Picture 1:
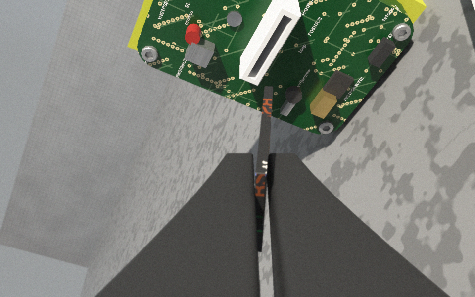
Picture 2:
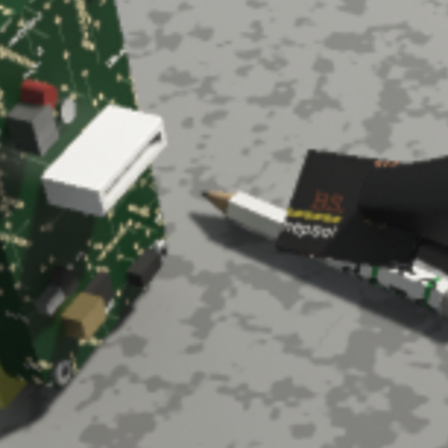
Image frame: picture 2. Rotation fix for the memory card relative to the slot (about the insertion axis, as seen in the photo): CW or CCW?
CW
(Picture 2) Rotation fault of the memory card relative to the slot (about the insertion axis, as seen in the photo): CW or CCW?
CCW
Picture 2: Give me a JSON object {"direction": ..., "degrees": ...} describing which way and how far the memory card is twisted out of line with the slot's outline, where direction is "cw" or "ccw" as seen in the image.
{"direction": "ccw", "degrees": 26}
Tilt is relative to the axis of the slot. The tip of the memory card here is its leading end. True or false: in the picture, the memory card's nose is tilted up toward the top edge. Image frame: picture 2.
False
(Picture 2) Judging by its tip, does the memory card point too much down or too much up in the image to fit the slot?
down
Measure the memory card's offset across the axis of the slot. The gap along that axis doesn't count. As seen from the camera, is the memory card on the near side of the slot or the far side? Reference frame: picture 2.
near
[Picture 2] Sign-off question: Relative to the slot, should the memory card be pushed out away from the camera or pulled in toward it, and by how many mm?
Out away from the camera, 1.8 mm
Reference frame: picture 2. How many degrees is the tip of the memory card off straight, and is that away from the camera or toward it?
4°, away from the camera
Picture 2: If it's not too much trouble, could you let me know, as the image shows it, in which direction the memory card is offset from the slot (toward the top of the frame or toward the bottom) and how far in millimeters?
Toward the top of the frame, 0.8 mm
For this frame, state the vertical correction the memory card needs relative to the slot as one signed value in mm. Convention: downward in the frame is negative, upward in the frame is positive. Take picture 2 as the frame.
-0.8 mm
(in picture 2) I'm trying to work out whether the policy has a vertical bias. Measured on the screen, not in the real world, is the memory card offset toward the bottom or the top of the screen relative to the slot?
Top
